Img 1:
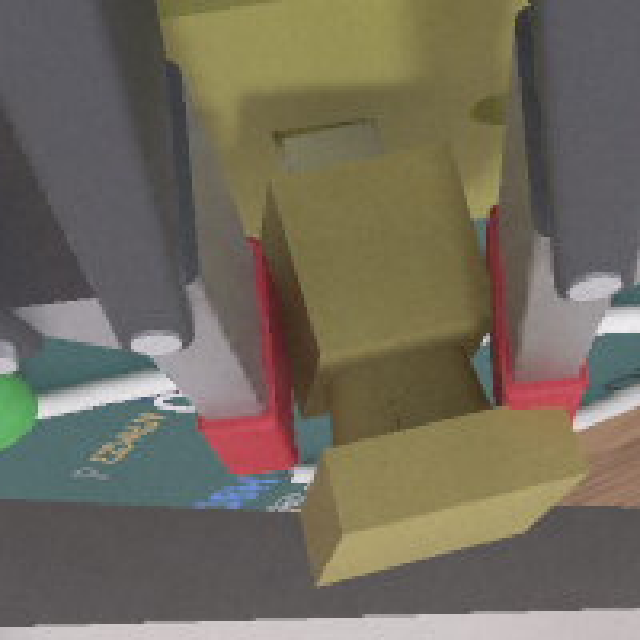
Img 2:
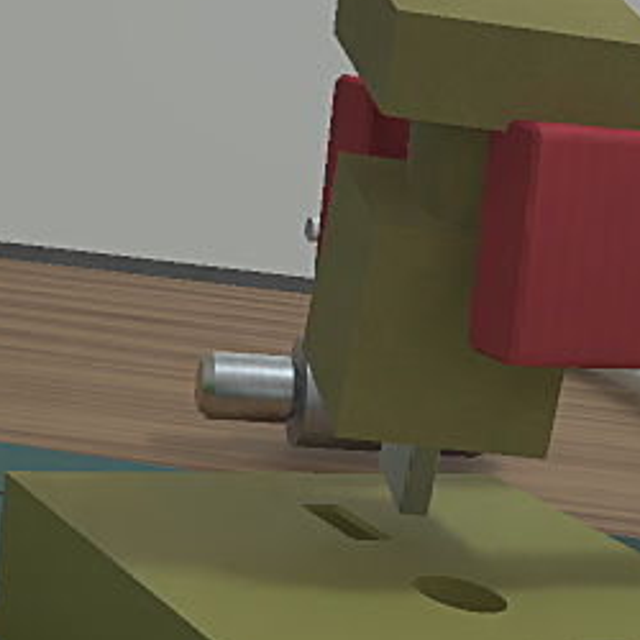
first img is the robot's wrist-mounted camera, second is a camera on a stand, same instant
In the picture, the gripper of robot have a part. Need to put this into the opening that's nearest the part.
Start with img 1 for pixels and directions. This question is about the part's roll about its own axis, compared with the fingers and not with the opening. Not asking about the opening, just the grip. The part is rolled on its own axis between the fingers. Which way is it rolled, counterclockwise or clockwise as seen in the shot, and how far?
Clockwise, 14°
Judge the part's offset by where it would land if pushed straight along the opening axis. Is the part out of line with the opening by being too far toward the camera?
Yes
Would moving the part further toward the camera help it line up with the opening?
No
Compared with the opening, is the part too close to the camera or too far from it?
Too close
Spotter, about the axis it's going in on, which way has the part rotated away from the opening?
Clockwise
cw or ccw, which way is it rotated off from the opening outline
cw
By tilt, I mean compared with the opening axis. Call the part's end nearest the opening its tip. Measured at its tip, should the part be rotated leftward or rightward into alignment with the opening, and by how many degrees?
Rightward, 11°
